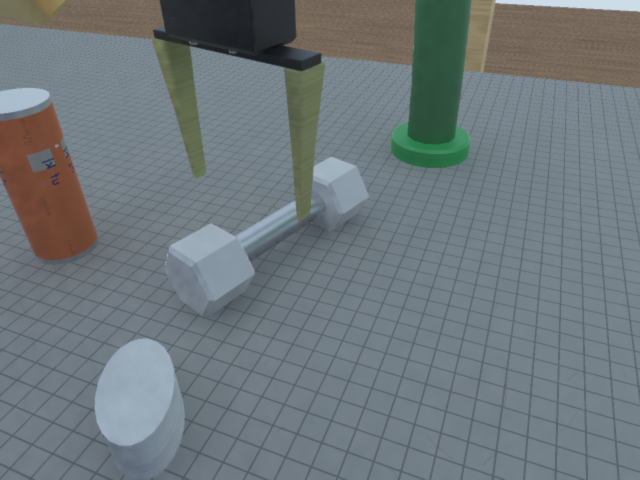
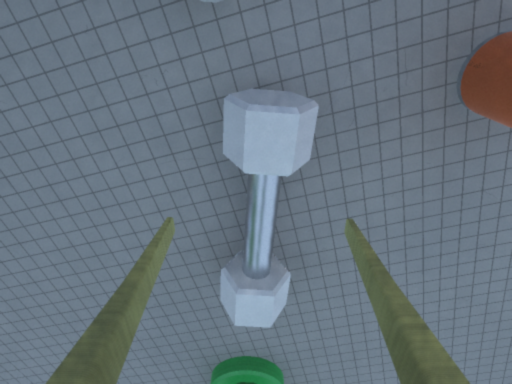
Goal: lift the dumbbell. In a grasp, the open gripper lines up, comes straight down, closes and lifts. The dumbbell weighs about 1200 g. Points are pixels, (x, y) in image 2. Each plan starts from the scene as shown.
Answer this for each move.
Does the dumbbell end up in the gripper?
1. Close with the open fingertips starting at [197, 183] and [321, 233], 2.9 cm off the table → No
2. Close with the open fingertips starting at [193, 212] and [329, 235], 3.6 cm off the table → No
